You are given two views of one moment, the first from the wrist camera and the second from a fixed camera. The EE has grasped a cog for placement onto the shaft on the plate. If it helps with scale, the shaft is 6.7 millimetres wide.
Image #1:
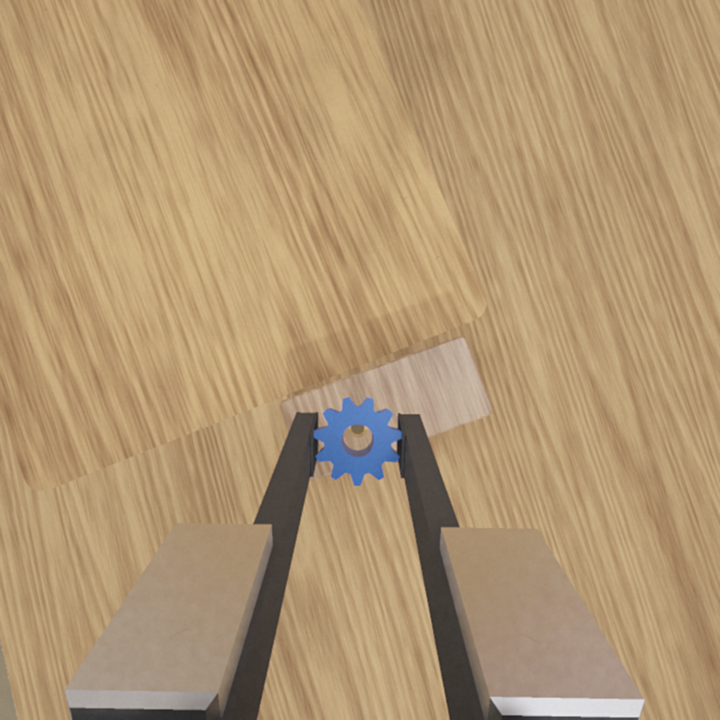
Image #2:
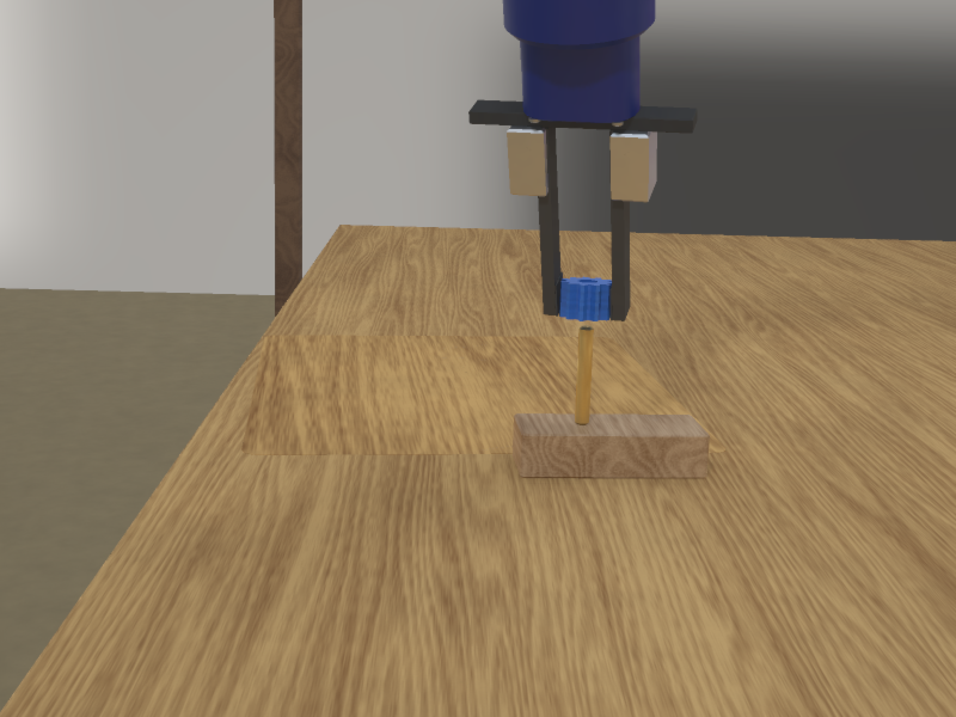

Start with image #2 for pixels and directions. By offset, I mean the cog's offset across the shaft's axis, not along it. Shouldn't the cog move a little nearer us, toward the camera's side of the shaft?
No

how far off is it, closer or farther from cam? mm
closer, 2.2 mm

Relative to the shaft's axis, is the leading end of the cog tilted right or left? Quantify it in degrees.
0 degrees

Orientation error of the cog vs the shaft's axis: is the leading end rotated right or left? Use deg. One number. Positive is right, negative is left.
0
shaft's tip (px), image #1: [357, 427]
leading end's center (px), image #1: [357, 435]
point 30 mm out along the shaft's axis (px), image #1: [357, 435]
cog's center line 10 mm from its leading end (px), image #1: [357, 438]
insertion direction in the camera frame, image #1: [0.00, 0.08, 1.00]
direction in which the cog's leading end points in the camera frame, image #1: [0.00, 0.08, 1.00]
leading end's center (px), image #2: [586, 316]
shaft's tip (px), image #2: [586, 326]
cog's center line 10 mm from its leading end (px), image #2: [587, 294]
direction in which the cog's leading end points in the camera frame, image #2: [-0.03, 0.98, 0.22]
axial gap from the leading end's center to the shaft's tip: 0.0048 m
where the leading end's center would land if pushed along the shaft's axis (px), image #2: [585, 327]
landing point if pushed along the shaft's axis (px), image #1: [357, 434]
